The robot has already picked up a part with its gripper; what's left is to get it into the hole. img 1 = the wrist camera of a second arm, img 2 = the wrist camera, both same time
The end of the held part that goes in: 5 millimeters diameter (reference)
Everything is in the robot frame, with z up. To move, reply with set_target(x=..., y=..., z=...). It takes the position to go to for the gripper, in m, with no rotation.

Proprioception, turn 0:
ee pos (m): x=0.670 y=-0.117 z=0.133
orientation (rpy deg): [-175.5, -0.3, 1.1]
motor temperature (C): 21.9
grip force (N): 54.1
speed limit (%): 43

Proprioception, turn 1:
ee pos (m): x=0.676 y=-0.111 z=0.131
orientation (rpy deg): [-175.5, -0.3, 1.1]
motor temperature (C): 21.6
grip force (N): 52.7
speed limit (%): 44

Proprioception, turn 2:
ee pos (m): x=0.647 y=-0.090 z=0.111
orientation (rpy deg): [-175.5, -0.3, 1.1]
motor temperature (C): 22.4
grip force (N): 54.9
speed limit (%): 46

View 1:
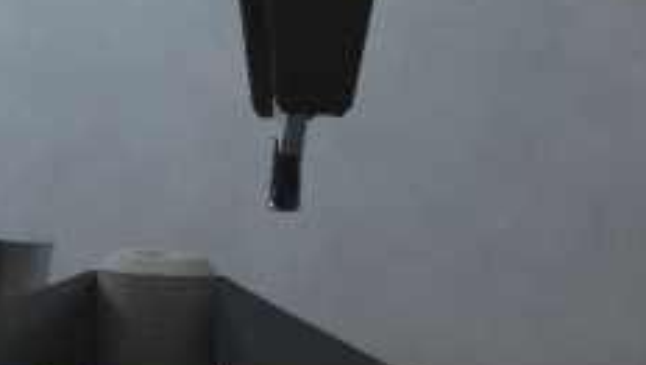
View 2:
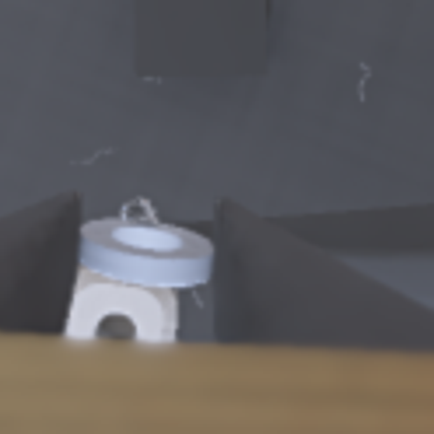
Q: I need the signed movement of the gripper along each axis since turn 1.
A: x=-0.029 y=0.021 z=-0.020
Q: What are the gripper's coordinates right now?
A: x=0.647 y=-0.090 z=0.111
